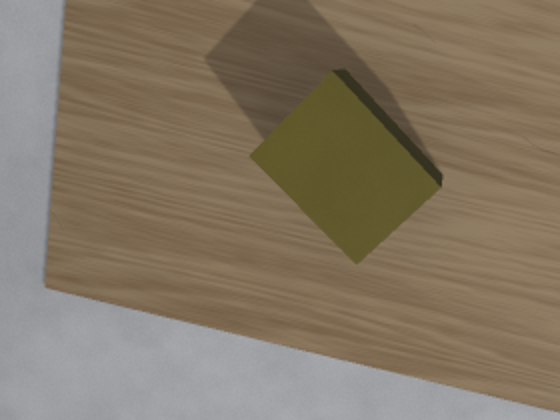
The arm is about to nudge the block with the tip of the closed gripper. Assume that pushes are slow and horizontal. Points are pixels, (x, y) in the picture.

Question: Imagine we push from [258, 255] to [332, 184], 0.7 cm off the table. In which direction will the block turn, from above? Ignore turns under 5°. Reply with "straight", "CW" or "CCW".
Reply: straight
